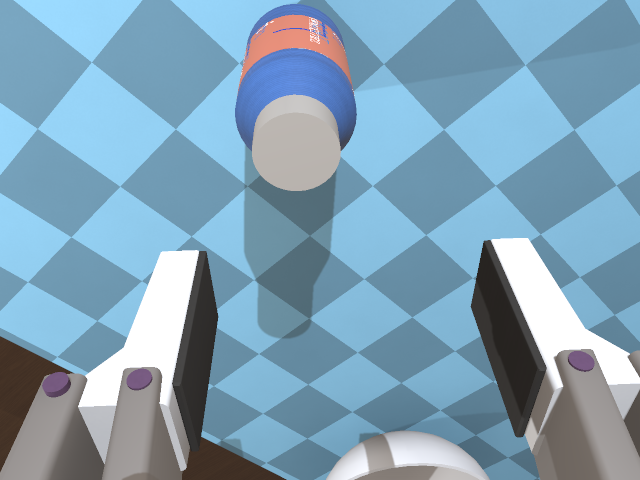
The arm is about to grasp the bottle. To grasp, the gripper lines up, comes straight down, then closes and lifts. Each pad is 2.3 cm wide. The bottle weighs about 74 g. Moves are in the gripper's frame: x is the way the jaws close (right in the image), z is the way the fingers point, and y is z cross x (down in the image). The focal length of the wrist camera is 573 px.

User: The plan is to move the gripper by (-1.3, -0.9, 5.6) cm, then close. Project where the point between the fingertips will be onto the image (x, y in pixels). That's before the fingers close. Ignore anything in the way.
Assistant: (292, 143)

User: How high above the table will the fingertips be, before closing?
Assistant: 8.1 cm

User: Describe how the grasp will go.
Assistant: It's held firmly, and lifts cleanly.
